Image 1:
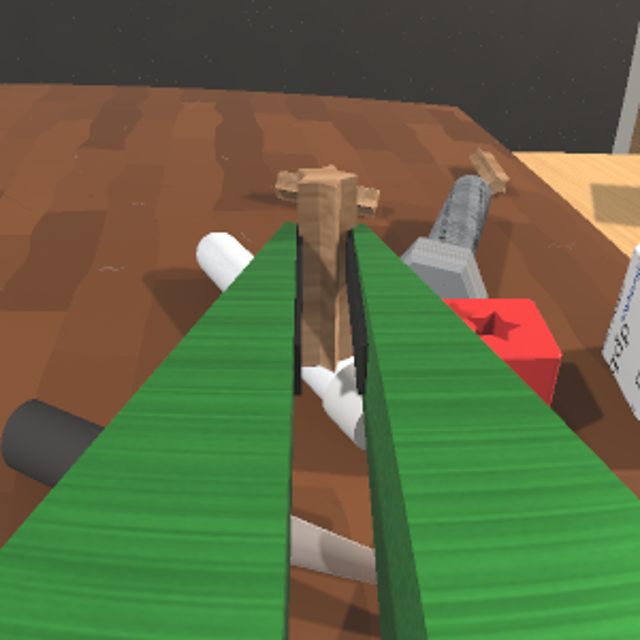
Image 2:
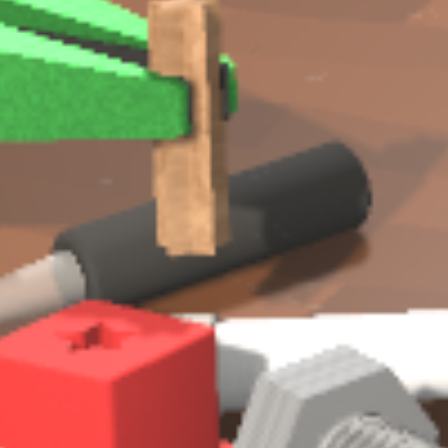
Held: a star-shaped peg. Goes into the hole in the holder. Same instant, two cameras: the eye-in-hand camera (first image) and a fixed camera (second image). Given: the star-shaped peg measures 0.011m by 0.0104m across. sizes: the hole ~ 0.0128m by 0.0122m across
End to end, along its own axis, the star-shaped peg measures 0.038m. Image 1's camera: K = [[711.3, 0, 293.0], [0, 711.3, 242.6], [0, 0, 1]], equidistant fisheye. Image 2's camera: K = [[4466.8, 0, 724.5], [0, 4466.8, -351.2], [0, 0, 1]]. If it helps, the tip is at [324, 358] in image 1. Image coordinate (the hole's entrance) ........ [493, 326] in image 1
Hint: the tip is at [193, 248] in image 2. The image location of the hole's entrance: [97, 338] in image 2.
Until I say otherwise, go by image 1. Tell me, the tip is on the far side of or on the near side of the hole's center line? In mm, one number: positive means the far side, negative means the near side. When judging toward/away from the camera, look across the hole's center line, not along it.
-19
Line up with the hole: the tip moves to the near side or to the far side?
far side
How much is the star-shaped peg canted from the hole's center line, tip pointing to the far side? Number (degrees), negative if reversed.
1
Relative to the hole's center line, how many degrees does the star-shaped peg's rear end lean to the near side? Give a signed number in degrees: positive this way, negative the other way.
1
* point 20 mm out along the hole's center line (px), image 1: [505, 242]
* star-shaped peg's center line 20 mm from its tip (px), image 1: [324, 268]
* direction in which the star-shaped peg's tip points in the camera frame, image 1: [0.02, 0.90, 0.44]
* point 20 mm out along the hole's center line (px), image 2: [91, 205]
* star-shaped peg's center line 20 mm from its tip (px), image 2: [188, 120]
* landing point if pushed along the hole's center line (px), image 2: [193, 250]
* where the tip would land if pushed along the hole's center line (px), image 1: [324, 359]
